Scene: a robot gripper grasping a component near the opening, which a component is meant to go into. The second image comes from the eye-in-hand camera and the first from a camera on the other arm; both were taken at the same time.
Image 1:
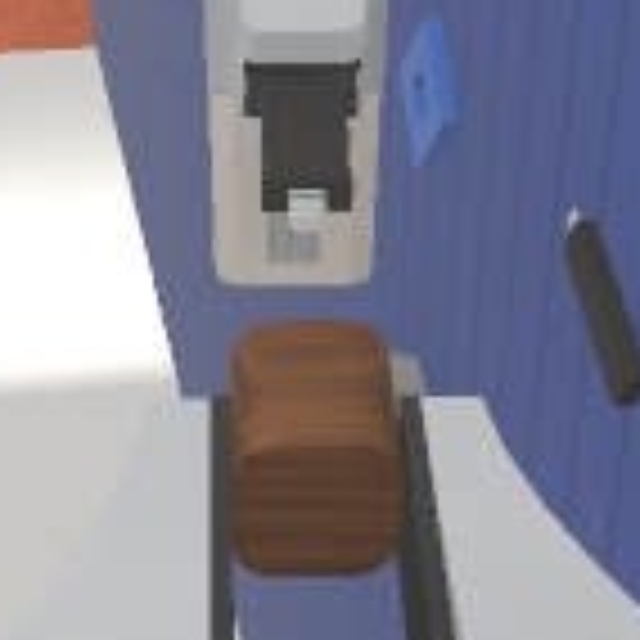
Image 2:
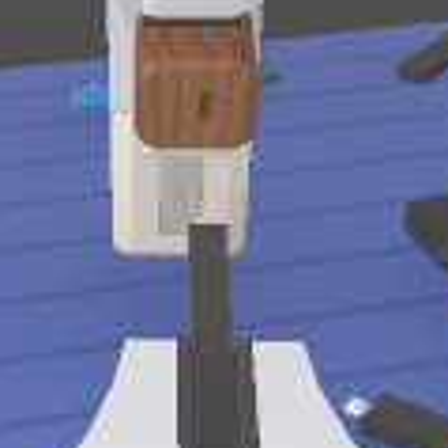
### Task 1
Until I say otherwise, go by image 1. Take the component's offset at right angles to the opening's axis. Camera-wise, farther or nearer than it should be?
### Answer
Nearer
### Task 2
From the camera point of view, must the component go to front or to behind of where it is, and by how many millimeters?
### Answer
To behind, 0.9 mm
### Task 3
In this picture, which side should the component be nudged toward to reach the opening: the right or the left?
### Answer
It should be nudged toward the left.
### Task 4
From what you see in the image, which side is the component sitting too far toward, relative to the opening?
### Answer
The right
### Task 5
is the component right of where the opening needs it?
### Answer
yes
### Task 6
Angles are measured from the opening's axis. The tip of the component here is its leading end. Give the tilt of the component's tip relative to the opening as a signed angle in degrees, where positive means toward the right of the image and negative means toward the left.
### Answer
-2°
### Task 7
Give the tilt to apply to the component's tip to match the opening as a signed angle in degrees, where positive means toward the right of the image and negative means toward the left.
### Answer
+2°
